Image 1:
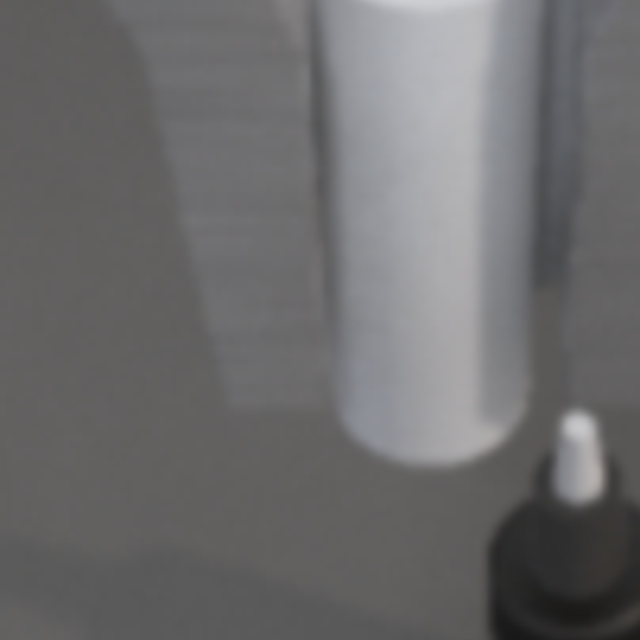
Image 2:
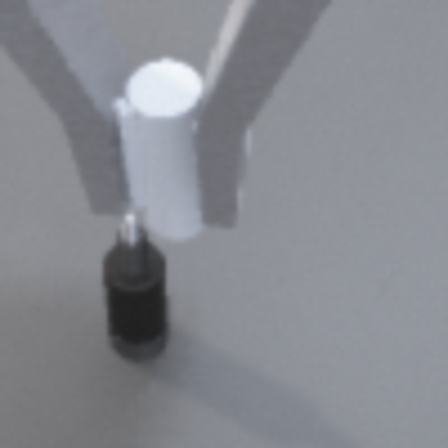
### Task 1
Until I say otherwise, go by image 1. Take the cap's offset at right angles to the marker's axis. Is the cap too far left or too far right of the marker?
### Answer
left
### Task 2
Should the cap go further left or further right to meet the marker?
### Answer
right
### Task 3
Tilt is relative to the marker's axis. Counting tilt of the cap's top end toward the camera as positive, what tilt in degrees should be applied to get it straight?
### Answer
3°
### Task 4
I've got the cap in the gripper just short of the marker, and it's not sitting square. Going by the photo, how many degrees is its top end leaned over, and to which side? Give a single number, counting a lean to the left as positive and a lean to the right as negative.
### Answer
-2°
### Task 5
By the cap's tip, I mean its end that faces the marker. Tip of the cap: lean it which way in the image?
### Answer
Right
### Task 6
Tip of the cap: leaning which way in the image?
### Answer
Left
